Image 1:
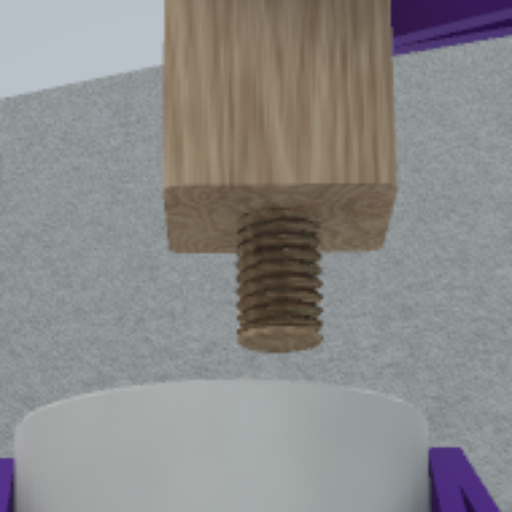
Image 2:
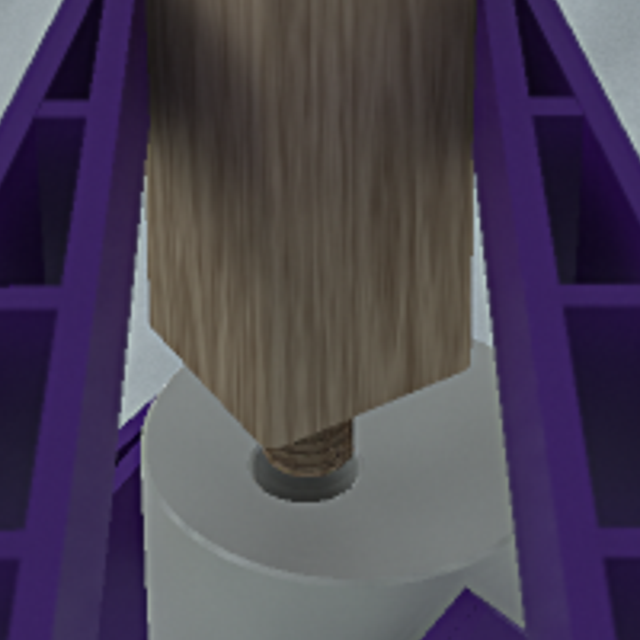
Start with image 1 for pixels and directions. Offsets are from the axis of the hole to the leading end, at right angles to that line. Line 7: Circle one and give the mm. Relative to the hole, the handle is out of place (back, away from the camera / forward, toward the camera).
Forward, toward the camera, 2.4 mm

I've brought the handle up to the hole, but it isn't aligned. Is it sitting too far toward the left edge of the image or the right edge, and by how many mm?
The right edge, 4.4 mm
